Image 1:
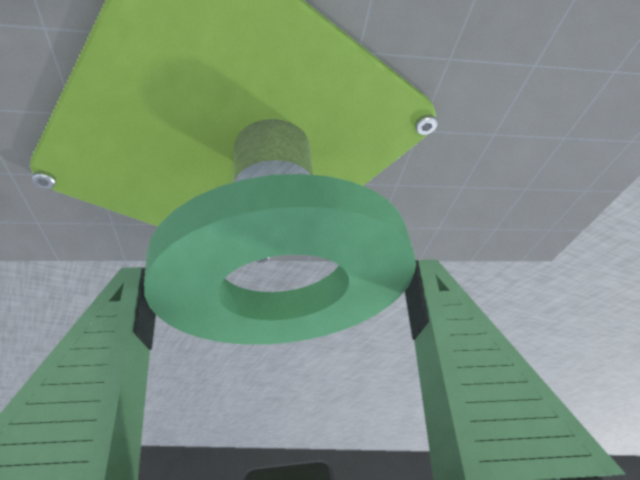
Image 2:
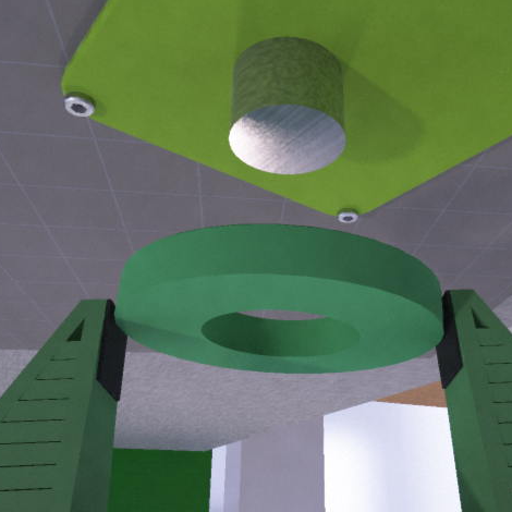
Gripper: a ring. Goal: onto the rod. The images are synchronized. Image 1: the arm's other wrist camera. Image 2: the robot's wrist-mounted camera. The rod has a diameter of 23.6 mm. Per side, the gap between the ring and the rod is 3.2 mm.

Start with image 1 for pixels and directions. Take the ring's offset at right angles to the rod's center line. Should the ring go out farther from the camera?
Yes
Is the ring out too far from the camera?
No
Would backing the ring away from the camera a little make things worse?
No
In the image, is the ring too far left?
No
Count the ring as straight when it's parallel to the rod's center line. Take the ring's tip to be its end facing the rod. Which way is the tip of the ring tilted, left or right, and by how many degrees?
Left, 3 degrees
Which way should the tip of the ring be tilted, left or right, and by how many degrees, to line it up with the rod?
Right, 3 degrees
